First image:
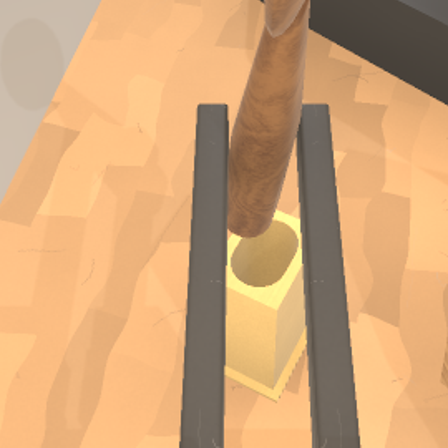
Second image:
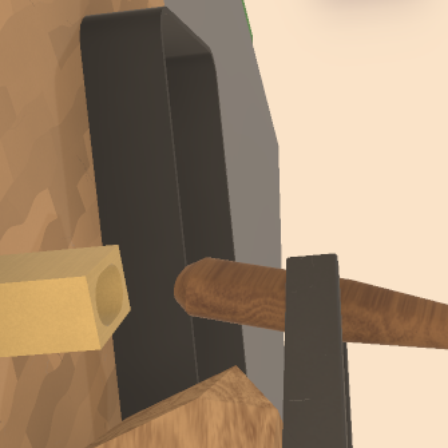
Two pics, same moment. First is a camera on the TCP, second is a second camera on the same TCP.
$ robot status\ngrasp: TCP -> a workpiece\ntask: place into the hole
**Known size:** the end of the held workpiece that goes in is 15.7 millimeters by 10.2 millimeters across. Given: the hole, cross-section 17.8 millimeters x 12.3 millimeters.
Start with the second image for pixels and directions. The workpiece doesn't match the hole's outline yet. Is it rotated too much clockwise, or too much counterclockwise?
It's rotated too much counterclockwise.
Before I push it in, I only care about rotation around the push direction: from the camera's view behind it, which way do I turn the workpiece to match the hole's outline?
Clockwise
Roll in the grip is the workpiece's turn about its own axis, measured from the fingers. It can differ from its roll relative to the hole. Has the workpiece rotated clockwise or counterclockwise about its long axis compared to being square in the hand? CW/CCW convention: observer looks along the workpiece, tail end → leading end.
Clockwise
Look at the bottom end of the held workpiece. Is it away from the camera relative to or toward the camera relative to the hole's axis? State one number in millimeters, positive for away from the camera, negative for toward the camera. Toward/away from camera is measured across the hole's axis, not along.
-3
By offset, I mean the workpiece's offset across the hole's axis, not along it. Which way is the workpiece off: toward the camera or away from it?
Toward the camera, 3 mm.
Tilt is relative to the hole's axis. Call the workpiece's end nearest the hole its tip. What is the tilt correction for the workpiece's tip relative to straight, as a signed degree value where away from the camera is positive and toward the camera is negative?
-7.4°
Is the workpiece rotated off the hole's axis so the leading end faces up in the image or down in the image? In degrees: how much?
Up, 13.4 deg
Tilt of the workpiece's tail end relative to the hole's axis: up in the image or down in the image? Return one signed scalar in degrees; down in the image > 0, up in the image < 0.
+13.4
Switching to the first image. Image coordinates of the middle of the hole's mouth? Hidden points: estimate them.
(264, 252)
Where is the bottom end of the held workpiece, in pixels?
(250, 208)
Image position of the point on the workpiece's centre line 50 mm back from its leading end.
(273, 88)
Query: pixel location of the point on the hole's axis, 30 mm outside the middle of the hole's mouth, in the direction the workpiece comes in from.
(267, 164)
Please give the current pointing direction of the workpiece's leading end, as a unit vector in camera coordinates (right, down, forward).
[-0.07, 0.51, 0.86]
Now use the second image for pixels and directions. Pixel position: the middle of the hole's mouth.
(110, 294)
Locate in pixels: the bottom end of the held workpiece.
(182, 283)
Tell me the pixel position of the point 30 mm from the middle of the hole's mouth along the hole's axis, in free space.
(238, 283)
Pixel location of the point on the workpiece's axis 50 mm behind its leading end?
(406, 320)
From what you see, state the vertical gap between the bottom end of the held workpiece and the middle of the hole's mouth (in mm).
18 mm
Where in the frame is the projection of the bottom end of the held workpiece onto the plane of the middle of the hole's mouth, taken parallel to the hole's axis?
(104, 289)
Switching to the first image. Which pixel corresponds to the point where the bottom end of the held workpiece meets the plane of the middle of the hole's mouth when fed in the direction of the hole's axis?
(249, 258)
